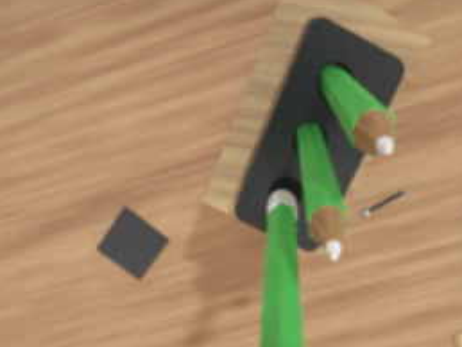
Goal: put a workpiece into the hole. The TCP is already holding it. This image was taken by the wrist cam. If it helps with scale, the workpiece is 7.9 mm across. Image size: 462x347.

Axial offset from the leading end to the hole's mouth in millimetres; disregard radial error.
Can't tell exactly from nearly end-on: probably 7 to 29 mm. A side view would settle it.
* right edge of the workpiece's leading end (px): (292, 203)
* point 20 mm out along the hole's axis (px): (286, 211)
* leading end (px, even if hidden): (282, 203)
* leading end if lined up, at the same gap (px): (286, 208)
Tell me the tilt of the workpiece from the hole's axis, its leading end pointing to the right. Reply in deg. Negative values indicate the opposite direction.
-0.1
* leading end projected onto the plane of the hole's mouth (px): (282, 190)
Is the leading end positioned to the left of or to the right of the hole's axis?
left
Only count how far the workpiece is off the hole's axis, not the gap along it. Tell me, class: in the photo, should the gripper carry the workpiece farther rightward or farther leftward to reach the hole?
It should carry it farther rightward.
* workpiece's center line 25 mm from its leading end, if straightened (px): (282, 227)
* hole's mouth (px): (286, 194)
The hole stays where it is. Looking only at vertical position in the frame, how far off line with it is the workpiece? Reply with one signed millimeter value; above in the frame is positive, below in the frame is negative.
+1.4 mm
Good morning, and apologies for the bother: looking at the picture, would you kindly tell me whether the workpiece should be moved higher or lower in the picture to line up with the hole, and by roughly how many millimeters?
Lower, by 1.4 mm
